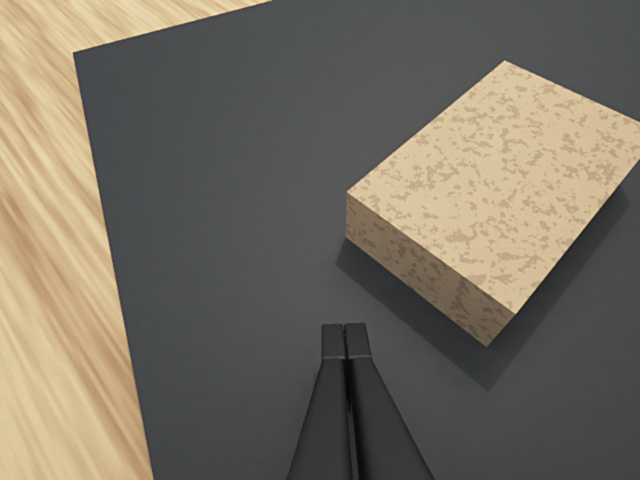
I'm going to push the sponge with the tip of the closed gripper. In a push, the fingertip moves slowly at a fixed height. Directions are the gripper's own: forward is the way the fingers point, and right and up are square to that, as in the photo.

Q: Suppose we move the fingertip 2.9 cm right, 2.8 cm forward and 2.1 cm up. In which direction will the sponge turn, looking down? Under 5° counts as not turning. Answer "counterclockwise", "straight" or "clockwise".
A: straight

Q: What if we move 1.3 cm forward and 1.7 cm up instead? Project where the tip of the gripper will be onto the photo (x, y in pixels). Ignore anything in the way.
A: [340, 280]

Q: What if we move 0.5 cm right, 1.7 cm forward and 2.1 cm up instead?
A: [354, 263]

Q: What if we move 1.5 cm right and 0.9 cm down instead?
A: [394, 373]

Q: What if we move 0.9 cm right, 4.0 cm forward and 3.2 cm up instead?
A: [361, 211]
